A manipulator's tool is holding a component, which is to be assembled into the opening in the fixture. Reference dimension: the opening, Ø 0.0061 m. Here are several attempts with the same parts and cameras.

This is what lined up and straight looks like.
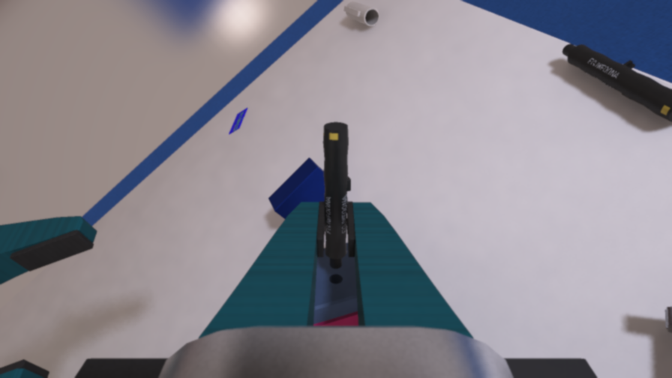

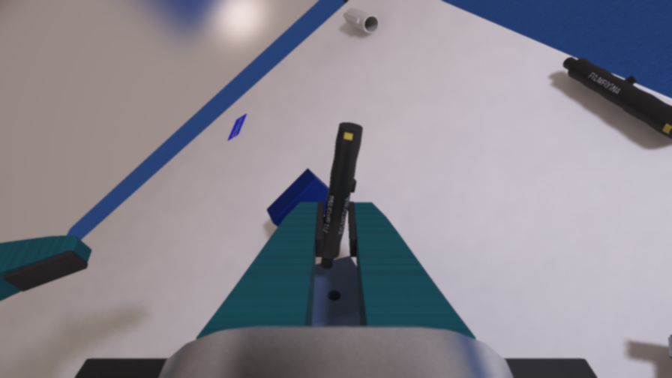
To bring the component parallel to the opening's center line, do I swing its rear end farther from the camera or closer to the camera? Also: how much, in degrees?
closer, 1°

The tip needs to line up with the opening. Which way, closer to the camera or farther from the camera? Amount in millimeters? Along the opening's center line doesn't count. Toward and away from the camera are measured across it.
closer, 4.5 mm

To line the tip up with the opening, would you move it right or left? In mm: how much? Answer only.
right, 3.1 mm

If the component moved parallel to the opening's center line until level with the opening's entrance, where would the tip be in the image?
(326, 288)

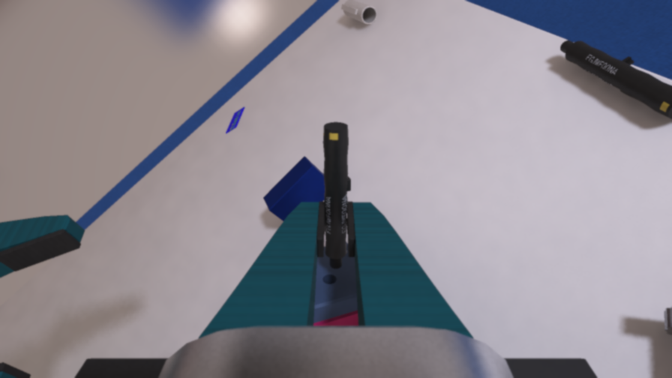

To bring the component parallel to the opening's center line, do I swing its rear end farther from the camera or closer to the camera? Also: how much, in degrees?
0°

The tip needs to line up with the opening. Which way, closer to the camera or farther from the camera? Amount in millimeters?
closer, 2.1 mm

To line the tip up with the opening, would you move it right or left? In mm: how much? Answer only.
left, 2.7 mm

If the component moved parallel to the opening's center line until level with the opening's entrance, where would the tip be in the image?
(335, 275)

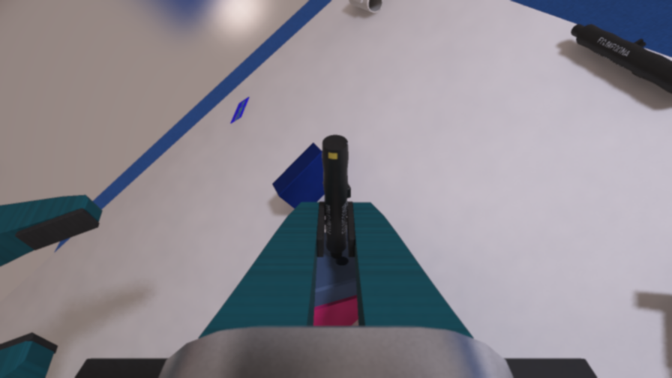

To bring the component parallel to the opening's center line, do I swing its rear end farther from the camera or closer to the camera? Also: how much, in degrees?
farther, 15°

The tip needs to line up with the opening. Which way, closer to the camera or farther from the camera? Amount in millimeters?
closer, 3.6 mm

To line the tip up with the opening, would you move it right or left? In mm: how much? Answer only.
right, 2.4 mm

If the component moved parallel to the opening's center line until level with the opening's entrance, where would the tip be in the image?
(336, 255)

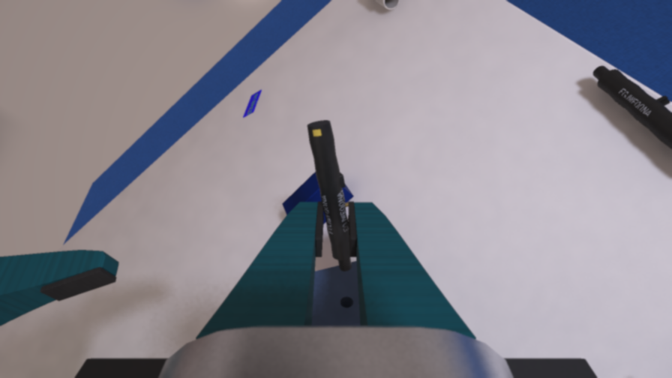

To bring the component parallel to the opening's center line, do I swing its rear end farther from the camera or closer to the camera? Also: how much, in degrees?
closer, 12°

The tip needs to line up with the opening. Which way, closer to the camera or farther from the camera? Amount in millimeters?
closer, 0.9 mm

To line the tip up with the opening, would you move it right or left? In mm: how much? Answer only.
right, 0.7 mm

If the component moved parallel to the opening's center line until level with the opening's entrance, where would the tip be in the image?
(345, 300)

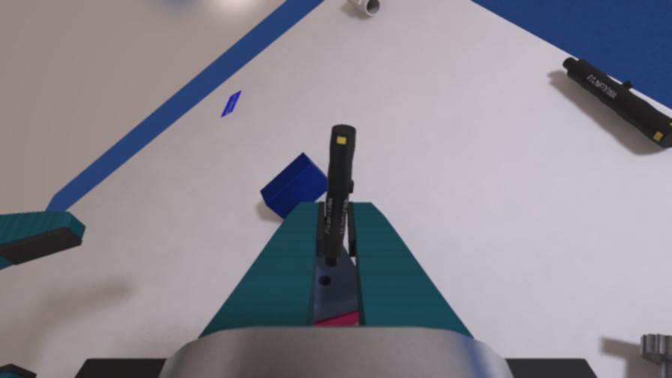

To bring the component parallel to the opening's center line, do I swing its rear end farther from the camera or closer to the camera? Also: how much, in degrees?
0°

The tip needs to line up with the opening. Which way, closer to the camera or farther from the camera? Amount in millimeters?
closer, 1.1 mm

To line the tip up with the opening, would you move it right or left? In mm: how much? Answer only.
left, 2.3 mm

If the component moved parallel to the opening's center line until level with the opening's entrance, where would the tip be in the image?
(330, 279)

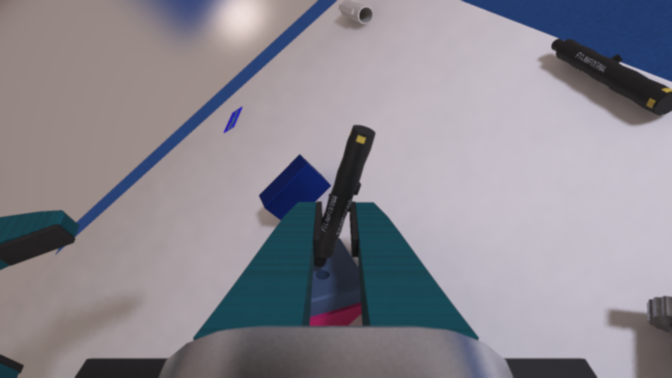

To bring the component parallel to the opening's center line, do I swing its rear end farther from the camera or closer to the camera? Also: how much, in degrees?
farther, 1°

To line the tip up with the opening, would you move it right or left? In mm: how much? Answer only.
right, 1.6 mm

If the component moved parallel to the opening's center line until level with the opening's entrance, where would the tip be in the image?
(319, 274)
